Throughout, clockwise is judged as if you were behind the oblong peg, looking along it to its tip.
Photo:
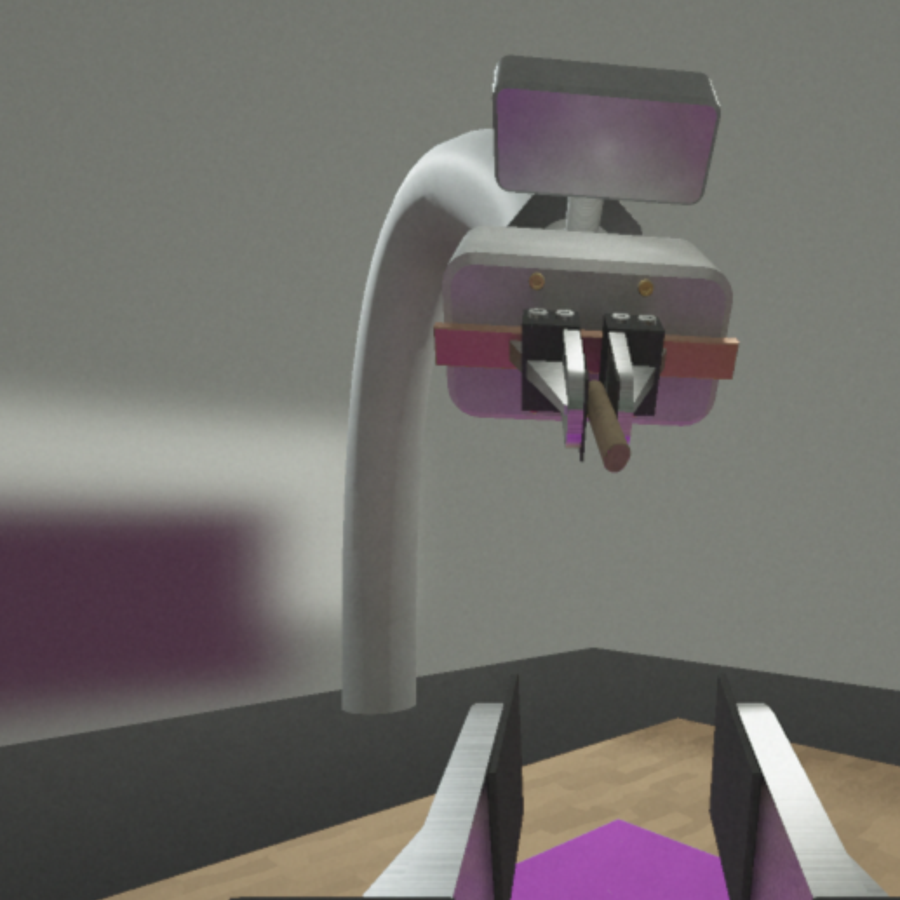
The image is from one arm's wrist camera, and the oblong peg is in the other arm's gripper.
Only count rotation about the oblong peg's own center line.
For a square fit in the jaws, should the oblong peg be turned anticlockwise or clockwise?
clockwise
